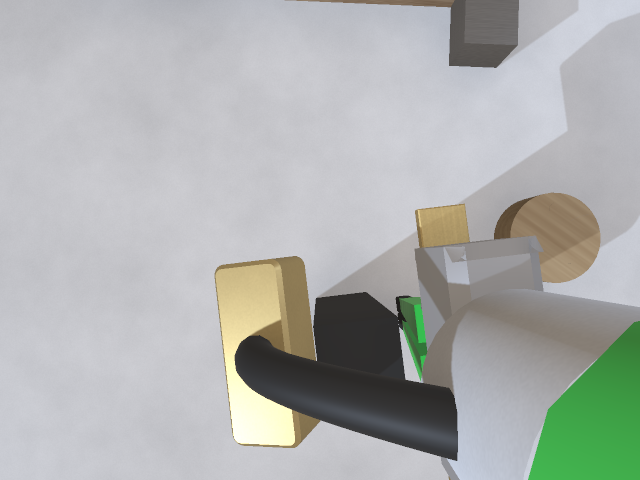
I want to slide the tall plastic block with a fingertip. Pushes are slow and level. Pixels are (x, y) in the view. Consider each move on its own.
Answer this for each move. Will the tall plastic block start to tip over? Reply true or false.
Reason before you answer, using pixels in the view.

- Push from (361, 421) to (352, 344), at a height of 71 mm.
Center of mass: (349, 332)
The push is 71 mm up, and the edge of the base is 14 mm past the center of mass.
Tipping takes table friction over about 0.2, and most tables have more.
Answer: true

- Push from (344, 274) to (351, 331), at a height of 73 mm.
Center of mass: (349, 332)
The push is 73 mm up, and the edge of the base is 14 mm past the center of mass.
Tipping takes table friction over about 0.2, and most tables have more.
Answer: true
